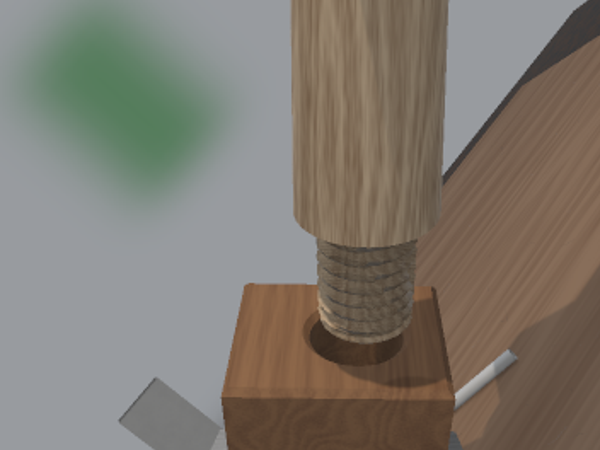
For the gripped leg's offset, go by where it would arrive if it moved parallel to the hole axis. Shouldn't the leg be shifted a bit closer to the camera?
No
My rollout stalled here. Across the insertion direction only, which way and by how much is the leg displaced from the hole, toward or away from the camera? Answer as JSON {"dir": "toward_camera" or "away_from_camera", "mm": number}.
{"dir": "toward_camera", "mm": 7}
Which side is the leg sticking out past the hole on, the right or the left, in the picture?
right
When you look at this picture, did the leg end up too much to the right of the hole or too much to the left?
right
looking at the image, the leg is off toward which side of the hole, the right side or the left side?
the right side
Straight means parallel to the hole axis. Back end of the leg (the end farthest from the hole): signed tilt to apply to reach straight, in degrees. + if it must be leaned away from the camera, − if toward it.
2°
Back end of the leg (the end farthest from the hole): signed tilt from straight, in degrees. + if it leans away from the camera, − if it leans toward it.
-2°
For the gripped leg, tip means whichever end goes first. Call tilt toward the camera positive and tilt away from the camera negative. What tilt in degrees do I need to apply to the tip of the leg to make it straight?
+2°
